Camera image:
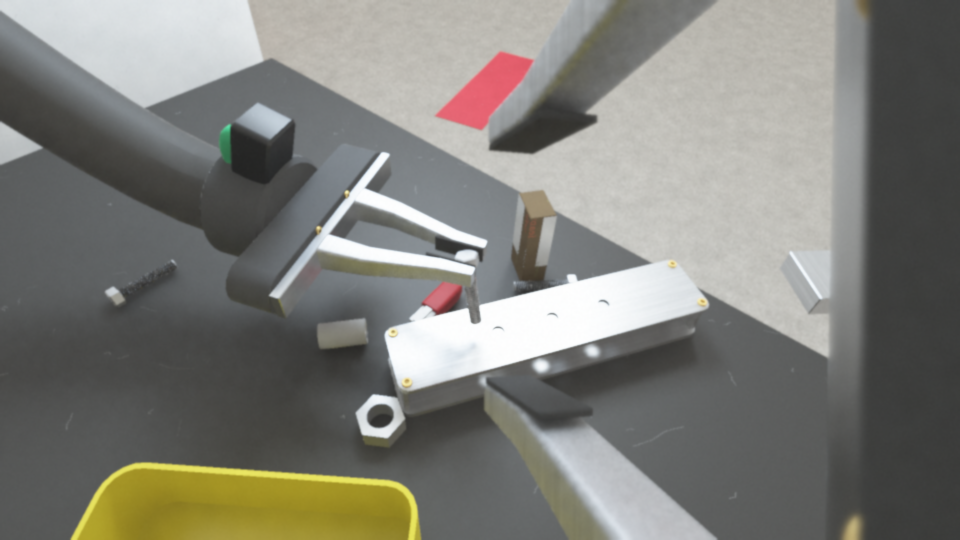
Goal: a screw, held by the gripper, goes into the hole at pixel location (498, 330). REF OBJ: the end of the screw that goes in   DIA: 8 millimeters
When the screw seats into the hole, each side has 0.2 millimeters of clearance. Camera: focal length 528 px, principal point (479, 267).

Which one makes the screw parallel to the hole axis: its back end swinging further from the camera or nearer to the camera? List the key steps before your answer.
If it were straight, the screw would be seen about 37° from end-on
It's seen about 55° from end-on
Its back end leans 55 - 37 = 18° further from the camera, so its leading end points nearer to the camera
Answer: nearer
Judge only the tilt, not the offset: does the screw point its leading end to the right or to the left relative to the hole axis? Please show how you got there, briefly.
Leading end at (475, 321)
30 mm back along its center line: (469, 280)
If it were straight, that would be at (477, 290)
The difference has a component of 9.4 px to the left
At about 1.71 px/mm, that's 9.4 / 1.71 = 5.5 mm
Its back end leans asin(5.5 / 30) = 11° that way, so its leading end points to the right
Answer: right
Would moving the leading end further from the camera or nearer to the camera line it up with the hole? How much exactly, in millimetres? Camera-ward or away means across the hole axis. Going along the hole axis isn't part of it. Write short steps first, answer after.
Leading end at (475, 321), hole at (498, 330)
Gap along the axis ≈ 11.6 mm
Pushed straight in, it lands at (475, 332)
Its miss has a component of 3.7 px nearer to the camera
Scale that way ≈ 1.28 px/mm
Offset = 3.7 / 1.28 = 2.9 mm
Answer: 2.9 mm further
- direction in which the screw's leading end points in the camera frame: [0.12, 0.86, 0.49]
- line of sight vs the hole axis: 36°
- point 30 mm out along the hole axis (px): (501, 301)
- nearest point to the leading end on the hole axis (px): (499, 319)
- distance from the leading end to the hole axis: 14.9 mm
